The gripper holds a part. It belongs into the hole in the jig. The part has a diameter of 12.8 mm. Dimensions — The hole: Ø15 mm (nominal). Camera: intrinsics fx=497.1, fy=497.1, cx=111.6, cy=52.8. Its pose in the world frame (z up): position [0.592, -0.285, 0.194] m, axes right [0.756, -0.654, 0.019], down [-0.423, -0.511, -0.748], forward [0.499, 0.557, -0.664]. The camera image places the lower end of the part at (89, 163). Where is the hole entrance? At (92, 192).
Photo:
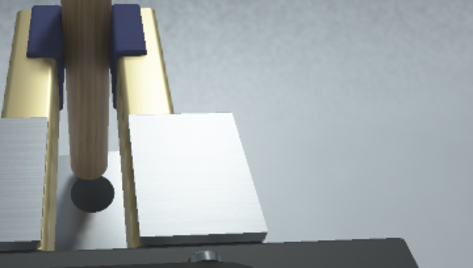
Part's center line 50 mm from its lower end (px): (87, 55)
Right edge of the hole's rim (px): (114, 192)
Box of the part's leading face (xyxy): [70, 148, 107, 179]
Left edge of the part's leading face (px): (70, 164)
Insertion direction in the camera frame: [-0.02, 0.75, 0.66]
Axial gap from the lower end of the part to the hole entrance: 6 mm
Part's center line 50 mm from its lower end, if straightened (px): (87, 55)
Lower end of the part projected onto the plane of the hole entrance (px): (89, 174)
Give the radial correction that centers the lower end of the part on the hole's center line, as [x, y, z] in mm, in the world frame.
[-3.9, -6.6, 0.0]
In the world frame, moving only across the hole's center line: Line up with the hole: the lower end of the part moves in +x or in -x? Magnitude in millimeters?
-x, 4 mm
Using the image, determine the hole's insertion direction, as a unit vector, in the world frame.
[0.00, 0.00, -1.00]
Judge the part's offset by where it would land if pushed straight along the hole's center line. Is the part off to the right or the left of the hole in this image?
The left
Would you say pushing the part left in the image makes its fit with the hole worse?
Yes
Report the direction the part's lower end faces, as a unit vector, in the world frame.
[0.00, 0.00, -1.00]
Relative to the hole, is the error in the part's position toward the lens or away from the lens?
Away from the lens
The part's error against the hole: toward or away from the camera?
Away
